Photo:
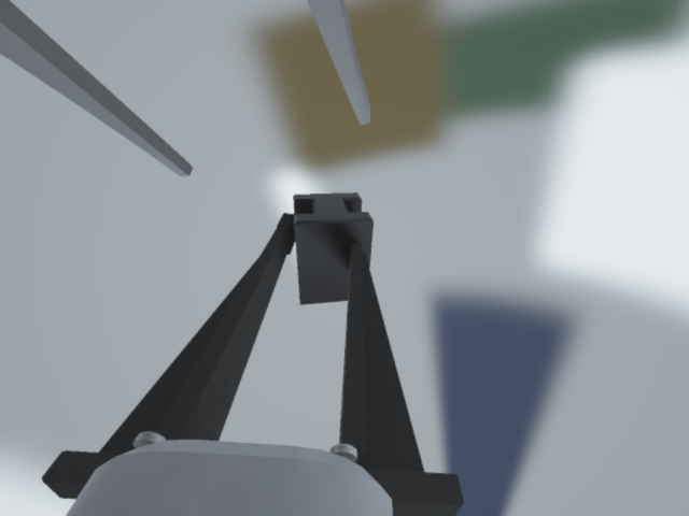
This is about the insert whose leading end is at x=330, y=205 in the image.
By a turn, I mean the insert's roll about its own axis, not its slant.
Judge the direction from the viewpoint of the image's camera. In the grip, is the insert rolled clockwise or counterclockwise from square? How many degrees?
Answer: 12° counterclockwise
